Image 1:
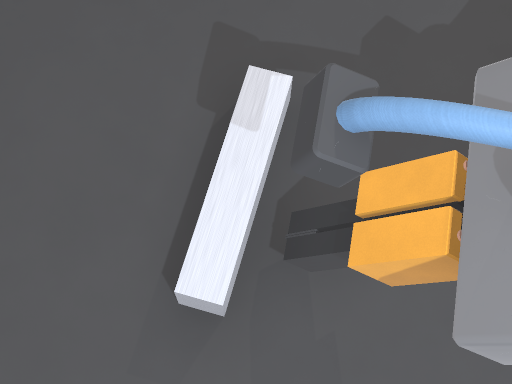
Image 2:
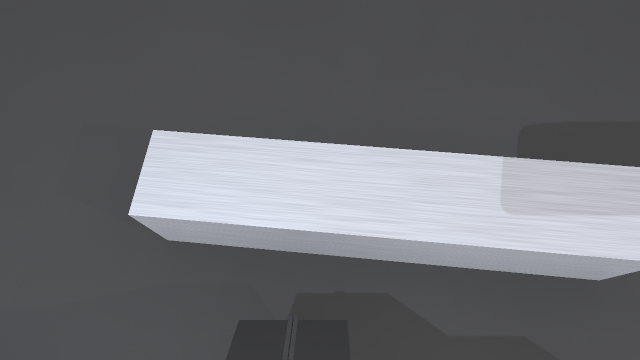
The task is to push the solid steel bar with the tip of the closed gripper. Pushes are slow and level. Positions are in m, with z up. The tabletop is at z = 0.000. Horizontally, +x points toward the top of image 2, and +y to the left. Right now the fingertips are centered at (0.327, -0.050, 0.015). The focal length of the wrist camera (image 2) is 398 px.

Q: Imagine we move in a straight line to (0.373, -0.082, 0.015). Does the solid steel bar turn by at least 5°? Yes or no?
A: No

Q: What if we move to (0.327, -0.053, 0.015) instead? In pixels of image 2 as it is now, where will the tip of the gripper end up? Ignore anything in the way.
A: (306, 348)
